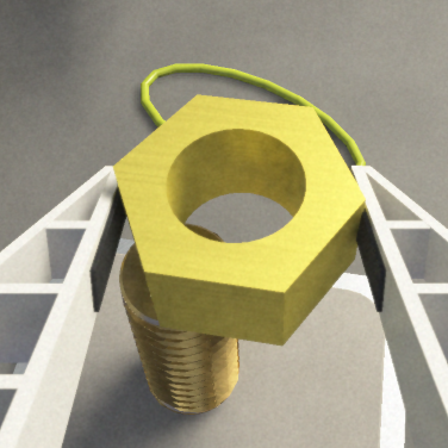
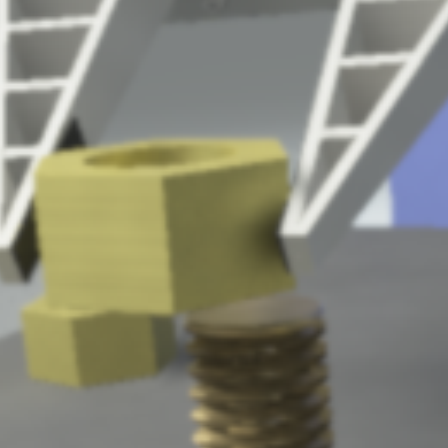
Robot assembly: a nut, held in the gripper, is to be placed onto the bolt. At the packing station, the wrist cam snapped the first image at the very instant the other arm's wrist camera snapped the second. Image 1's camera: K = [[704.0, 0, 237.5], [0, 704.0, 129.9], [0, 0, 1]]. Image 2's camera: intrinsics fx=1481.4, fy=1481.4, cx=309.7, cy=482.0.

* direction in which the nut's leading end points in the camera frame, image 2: [0.05, 0.94, 0.34]
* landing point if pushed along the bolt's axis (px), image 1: (240, 257)
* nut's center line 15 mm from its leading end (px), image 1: (237, 200)
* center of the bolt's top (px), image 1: (177, 271)
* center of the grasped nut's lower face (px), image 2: (171, 284)
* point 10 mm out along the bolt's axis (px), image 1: (172, 244)
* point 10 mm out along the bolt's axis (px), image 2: (248, 248)

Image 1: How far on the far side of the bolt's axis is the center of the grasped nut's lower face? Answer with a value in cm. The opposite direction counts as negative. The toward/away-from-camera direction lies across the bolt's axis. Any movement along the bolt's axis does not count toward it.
0.16

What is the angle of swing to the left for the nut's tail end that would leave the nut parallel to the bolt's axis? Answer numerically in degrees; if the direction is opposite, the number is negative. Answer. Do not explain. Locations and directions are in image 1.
-1

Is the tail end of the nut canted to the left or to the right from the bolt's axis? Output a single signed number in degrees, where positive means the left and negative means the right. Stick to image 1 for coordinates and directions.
1
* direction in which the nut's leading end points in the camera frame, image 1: [0.04, 0.64, 0.76]

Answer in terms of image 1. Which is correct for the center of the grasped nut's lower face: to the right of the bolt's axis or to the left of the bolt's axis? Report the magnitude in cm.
1.27 cm right

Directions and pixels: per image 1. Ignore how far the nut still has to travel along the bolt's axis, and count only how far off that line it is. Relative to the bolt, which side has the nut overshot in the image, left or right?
Right
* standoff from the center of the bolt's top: 0.51 cm
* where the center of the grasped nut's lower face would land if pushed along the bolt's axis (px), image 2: (174, 315)
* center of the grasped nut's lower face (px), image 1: (240, 243)
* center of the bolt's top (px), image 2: (253, 309)

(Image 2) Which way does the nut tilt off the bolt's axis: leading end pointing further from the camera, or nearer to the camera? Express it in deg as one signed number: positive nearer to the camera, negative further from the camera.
-1

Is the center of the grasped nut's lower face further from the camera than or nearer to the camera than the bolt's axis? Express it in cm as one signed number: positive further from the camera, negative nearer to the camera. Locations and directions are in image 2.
0.11
